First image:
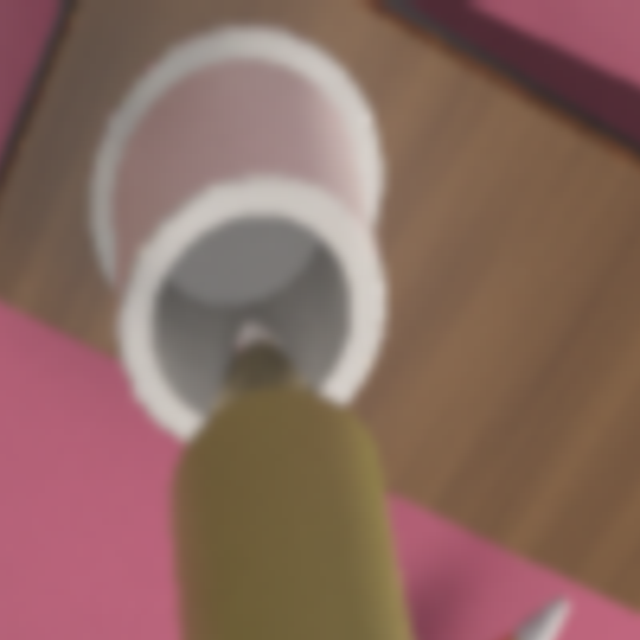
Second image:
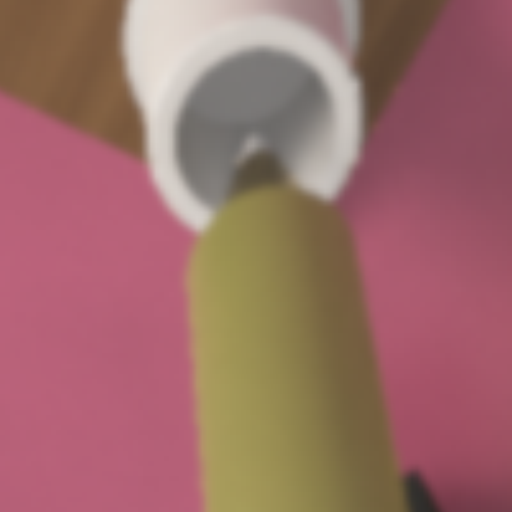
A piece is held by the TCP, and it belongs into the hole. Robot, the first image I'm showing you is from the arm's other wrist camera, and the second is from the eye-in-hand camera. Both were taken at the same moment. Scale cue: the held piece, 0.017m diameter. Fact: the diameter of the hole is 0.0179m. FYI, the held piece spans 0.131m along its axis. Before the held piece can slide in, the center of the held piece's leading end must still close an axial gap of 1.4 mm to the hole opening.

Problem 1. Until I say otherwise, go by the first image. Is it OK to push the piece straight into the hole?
Yes. It's lined up and straight, so slide it straight in.
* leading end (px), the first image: (252, 332)
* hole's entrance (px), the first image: (251, 324)
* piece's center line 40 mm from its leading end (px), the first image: (286, 593)
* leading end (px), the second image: (255, 144)
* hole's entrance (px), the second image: (254, 137)
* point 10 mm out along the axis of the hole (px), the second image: (261, 184)
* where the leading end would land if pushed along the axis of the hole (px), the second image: (254, 137)
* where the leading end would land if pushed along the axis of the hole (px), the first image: (251, 324)
